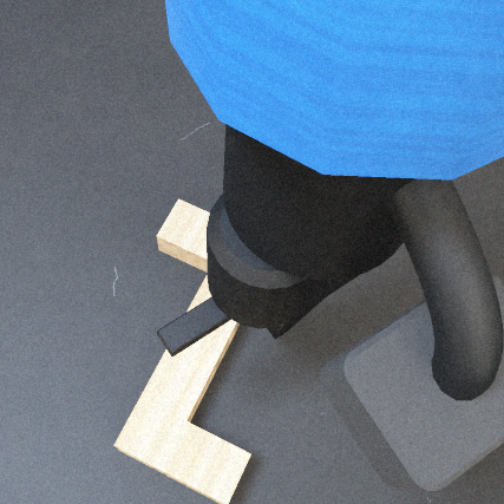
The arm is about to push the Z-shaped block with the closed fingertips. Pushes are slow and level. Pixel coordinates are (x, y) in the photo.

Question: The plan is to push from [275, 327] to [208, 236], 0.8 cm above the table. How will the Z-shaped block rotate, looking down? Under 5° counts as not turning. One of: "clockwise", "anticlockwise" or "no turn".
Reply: anticlockwise
